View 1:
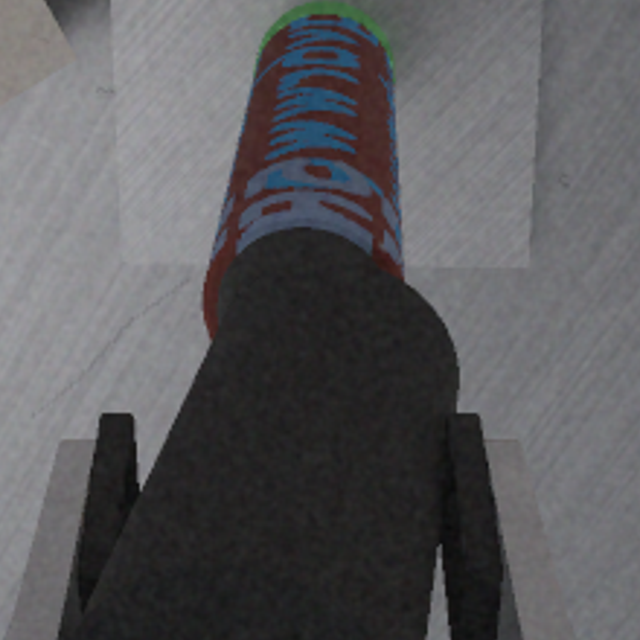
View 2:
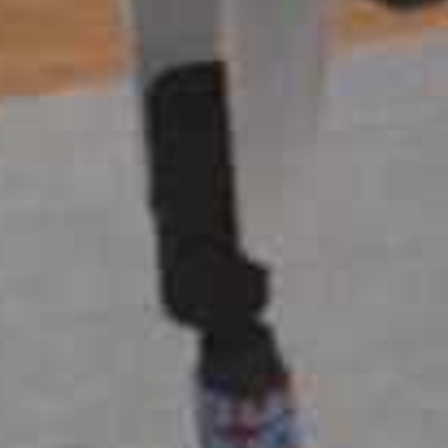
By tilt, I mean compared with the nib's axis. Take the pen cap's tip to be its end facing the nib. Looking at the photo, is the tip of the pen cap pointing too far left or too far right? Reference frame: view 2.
It's pointing too far left.
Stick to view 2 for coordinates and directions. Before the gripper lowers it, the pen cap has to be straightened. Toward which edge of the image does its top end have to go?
Left
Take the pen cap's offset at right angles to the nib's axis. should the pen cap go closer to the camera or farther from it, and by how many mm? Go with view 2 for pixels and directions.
closer to the camera, 1.8 mm
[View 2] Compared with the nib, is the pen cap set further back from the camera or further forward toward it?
Further back
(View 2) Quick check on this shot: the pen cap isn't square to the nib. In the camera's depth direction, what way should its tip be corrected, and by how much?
Toward the camera, 5°
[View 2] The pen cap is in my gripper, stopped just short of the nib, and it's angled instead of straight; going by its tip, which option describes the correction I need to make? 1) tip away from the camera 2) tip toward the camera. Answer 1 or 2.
2
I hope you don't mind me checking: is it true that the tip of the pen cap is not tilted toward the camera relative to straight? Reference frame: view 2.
Yes
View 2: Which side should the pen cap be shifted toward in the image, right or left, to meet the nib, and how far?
Right, 2.7 mm
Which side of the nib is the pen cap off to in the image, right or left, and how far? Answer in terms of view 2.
Left, 2.7 mm
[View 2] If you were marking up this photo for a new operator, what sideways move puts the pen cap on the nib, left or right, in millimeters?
Right, 2.7 mm
